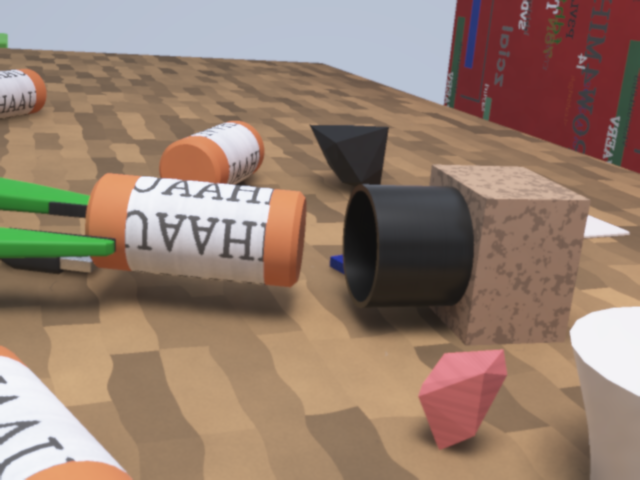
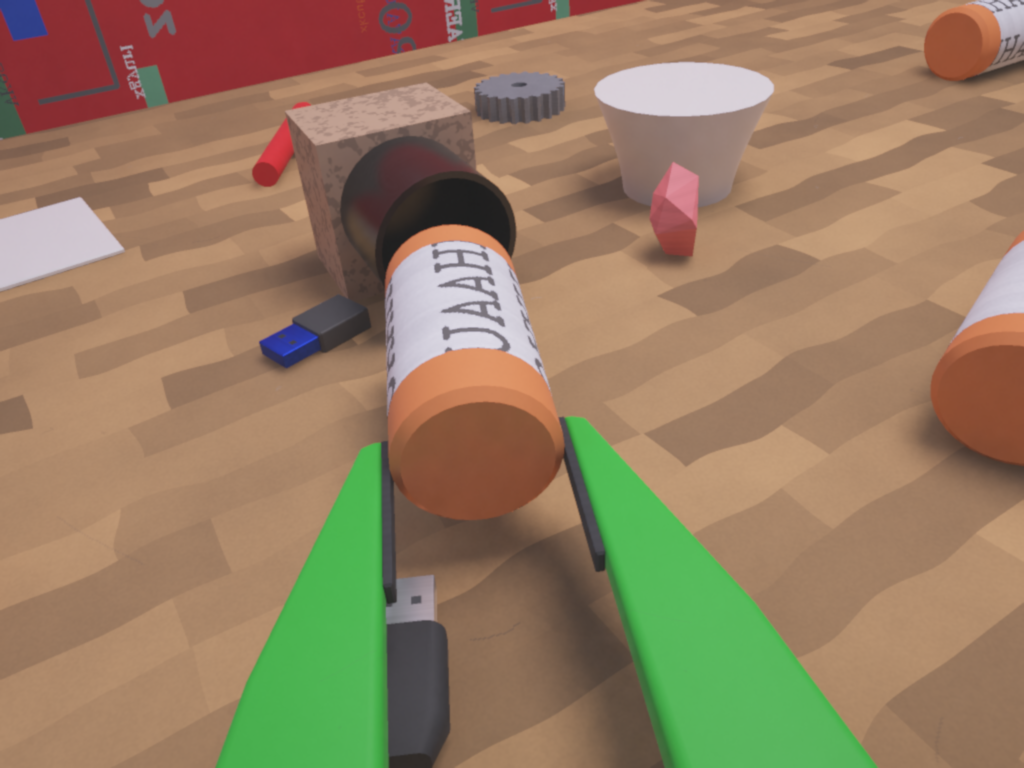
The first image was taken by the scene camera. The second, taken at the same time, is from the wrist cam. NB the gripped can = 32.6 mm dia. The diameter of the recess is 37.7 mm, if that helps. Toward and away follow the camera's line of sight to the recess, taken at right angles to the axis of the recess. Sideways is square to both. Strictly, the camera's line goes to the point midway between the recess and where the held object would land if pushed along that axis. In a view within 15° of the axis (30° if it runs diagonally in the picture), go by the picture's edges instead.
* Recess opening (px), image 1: [359, 246]
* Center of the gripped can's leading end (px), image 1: [301, 240]
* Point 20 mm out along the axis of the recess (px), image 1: [301, 246]
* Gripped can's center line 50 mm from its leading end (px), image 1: [156, 225]
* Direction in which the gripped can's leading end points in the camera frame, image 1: [0.99, 0.10, -0.05]
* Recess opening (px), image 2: [448, 245]
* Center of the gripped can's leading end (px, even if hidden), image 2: [450, 281]
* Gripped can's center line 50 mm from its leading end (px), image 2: [468, 399]
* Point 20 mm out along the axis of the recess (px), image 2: [478, 275]
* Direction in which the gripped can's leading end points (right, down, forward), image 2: [-0.14, -0.58, 0.80]
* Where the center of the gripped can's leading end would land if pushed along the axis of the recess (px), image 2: [424, 253]
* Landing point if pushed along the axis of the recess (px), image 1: [353, 240]

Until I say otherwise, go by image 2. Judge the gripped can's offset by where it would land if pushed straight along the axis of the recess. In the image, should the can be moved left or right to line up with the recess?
Right

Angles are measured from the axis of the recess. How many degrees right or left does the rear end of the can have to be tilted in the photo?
15° right.
